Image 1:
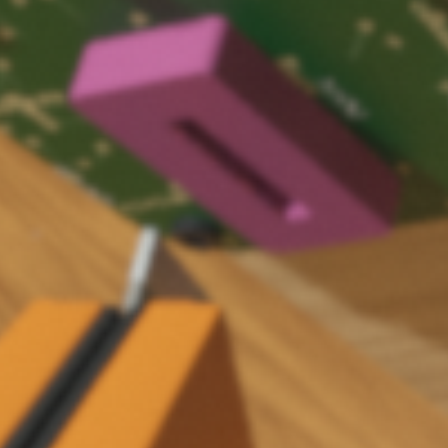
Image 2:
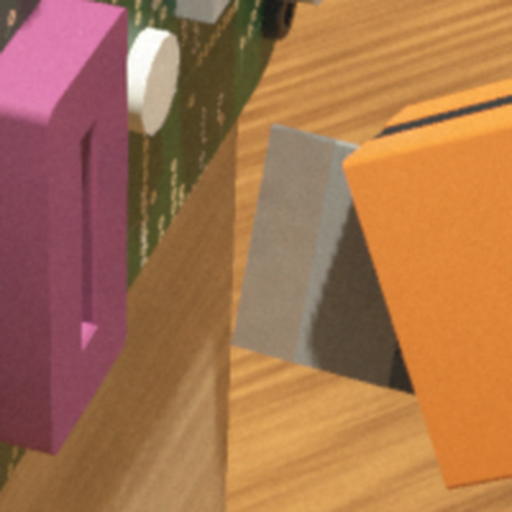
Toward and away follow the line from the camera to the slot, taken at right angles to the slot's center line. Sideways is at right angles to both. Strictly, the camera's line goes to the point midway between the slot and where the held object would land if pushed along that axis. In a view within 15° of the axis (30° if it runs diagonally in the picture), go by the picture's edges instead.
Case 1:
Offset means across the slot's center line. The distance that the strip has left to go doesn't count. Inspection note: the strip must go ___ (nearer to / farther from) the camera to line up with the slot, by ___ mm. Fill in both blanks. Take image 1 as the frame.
Farther from, 2.1 mm
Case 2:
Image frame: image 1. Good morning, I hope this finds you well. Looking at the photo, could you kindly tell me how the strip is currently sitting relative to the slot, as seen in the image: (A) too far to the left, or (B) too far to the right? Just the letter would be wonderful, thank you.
A
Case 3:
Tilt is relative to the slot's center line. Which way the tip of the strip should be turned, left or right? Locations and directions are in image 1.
It should be turned to the right.
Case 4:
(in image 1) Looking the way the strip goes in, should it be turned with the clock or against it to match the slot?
Against it
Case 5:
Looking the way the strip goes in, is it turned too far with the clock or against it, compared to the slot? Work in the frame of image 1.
With it
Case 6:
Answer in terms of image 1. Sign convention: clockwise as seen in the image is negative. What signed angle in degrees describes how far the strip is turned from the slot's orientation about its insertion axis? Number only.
-18
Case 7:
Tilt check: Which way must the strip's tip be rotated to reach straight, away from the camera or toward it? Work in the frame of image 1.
The tip must be rotated 2° away from the camera.
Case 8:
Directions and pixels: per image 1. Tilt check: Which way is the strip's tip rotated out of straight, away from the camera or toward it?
The tip is rotated 2° toward the camera.
